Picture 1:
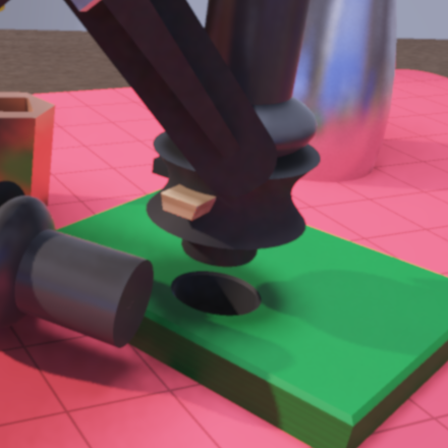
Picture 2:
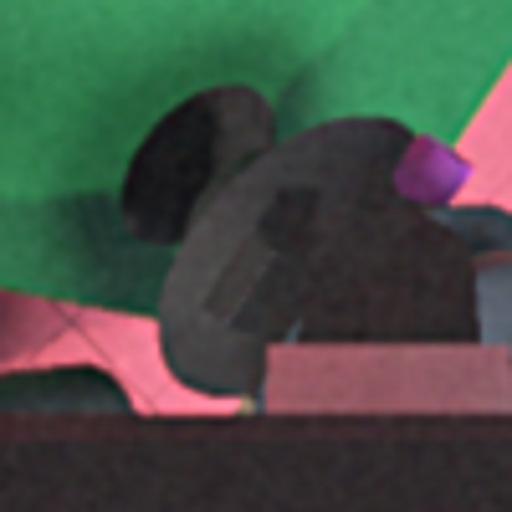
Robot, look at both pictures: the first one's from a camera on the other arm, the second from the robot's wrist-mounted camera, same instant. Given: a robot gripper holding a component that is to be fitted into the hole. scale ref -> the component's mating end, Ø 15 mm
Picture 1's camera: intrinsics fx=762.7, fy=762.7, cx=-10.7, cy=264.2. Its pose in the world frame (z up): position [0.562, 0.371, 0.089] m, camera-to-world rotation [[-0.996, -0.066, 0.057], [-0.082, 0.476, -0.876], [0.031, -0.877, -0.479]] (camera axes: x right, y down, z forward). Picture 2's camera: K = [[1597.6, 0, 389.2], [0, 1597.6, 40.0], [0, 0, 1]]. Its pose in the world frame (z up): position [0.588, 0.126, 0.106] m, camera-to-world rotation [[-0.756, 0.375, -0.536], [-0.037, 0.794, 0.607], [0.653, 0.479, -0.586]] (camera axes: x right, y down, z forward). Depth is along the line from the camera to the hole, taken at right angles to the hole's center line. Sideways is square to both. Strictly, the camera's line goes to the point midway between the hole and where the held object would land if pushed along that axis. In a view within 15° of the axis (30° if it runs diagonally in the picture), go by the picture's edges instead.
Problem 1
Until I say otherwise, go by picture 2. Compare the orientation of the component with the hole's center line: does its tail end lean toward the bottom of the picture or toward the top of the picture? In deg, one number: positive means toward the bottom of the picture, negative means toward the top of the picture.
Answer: 2

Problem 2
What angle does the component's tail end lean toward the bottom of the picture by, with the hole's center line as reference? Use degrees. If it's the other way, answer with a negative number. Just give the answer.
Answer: 2

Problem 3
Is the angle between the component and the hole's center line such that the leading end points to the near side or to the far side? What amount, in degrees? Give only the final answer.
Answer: Far side, 1°

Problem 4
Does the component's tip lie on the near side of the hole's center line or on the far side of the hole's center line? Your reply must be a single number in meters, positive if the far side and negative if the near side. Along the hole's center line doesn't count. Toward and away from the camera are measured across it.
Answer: -0.0015
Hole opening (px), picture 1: (215, 292)
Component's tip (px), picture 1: (218, 250)
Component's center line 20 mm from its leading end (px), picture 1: (233, 158)
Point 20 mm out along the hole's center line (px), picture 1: (233, 204)
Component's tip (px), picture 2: (250, 209)
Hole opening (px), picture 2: (200, 165)
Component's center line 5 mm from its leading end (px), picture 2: (281, 240)
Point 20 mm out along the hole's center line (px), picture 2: (330, 282)
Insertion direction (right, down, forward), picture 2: [-0.65, -0.48, 0.59]
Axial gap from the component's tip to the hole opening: 0.0091 m
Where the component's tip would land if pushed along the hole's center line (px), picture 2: (193, 158)
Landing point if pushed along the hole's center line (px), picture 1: (210, 288)

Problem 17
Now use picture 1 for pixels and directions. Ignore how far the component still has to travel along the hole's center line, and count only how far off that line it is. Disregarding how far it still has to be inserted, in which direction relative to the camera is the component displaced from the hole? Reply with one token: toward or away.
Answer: away

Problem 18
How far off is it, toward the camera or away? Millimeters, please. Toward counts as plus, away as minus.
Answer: -1.1 mm

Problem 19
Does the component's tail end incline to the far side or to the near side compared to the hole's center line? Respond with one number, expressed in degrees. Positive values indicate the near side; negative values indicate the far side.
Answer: 1

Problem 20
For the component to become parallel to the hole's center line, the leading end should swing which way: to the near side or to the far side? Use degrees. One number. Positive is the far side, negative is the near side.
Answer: -1
